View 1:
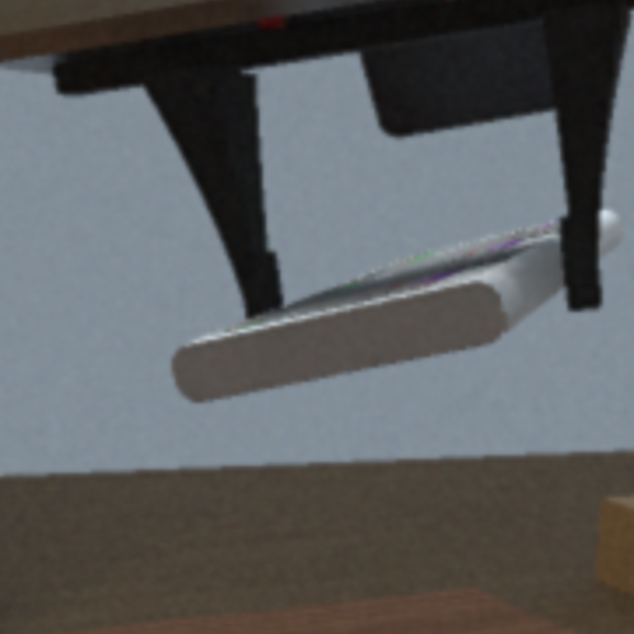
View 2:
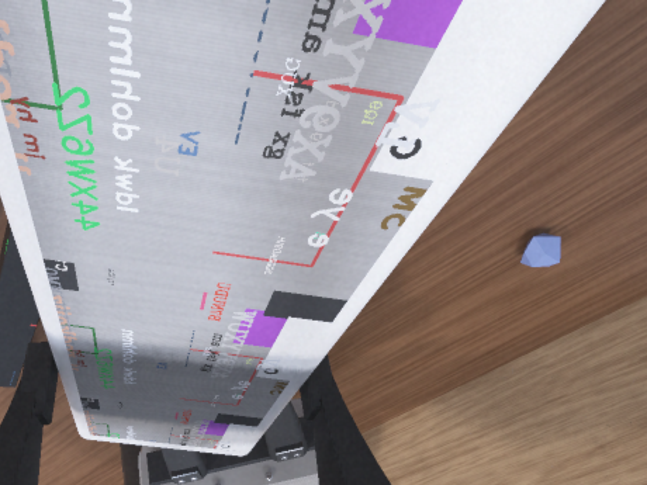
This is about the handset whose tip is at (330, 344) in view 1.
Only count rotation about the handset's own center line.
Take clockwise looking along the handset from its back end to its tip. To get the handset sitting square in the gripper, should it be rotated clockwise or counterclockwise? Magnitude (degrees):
Counterclockwise, 6.3 degrees
